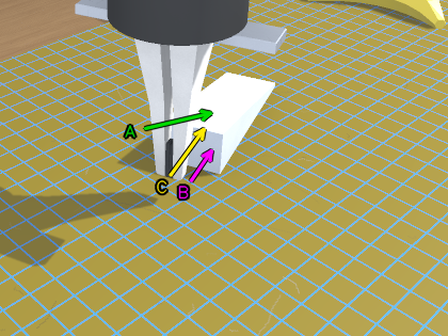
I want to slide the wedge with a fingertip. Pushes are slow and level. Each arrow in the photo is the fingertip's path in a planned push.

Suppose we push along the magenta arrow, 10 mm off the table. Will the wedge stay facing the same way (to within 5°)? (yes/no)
yes
